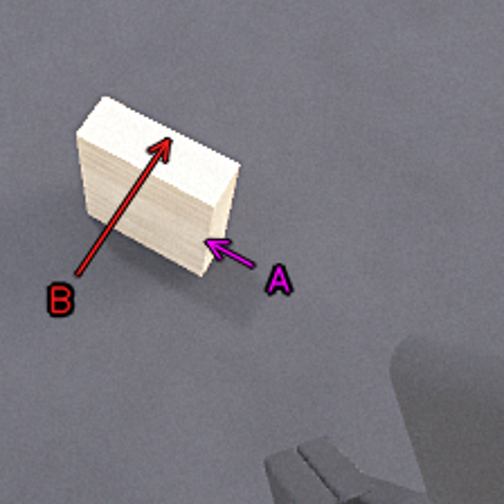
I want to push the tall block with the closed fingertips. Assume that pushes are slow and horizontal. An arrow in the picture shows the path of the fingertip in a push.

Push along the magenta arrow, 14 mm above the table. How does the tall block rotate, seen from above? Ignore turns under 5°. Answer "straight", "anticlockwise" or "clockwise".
straight
